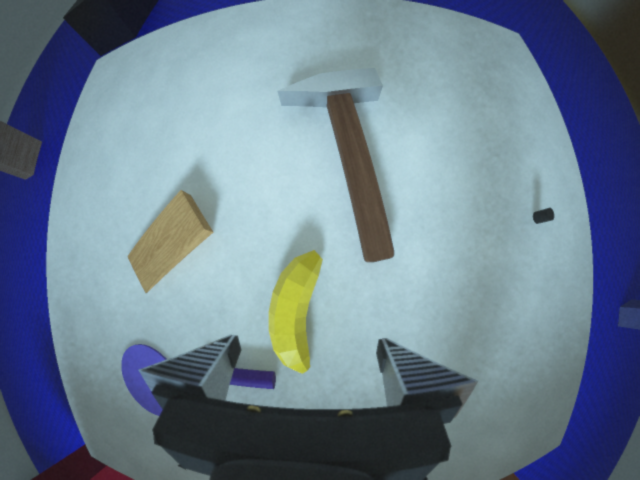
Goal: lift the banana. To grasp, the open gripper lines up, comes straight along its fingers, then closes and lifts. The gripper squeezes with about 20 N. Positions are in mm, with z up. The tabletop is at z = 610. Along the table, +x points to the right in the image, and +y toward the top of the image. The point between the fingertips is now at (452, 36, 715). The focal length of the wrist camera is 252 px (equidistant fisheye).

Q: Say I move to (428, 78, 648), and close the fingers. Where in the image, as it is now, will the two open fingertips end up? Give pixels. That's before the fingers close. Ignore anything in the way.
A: (237, 267) and (330, 269)

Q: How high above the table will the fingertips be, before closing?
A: 38 mm

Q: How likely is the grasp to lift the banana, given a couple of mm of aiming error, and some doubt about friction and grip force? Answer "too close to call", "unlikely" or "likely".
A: unlikely

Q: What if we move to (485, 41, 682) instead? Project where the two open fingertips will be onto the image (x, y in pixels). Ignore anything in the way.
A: (302, 324) and (412, 322)

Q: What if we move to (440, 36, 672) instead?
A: (242, 324) and (347, 327)

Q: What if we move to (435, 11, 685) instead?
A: (232, 361) and (341, 367)

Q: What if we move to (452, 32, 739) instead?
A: (225, 364) and (386, 369)
